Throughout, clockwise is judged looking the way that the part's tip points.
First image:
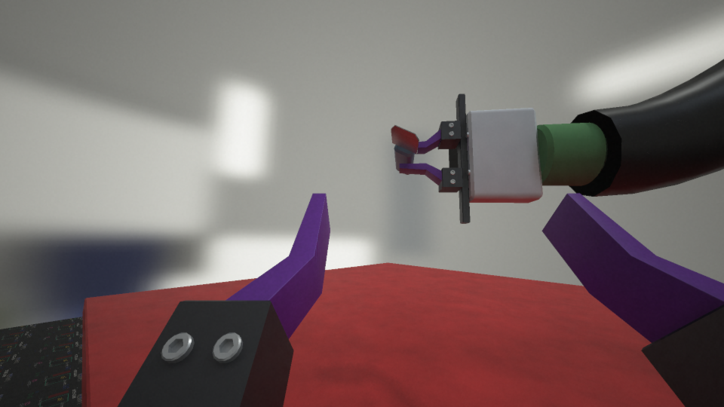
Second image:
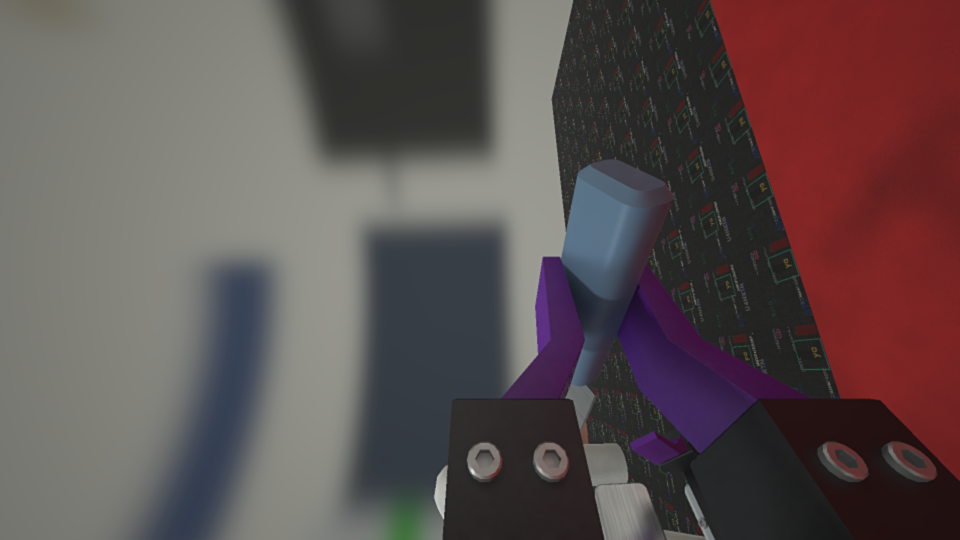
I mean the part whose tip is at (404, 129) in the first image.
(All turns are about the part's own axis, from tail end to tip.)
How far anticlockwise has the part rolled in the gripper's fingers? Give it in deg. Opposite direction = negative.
27
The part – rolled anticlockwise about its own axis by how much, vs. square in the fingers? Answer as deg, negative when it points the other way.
27
